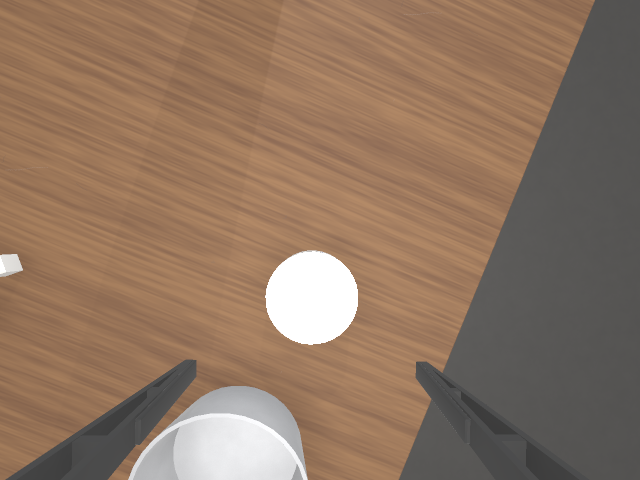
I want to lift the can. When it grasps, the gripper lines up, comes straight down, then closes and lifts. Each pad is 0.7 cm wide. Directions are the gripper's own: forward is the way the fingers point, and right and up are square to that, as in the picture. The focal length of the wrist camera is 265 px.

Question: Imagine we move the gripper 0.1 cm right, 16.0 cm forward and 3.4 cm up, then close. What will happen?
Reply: A finger catches its edge, and pushes it aside.
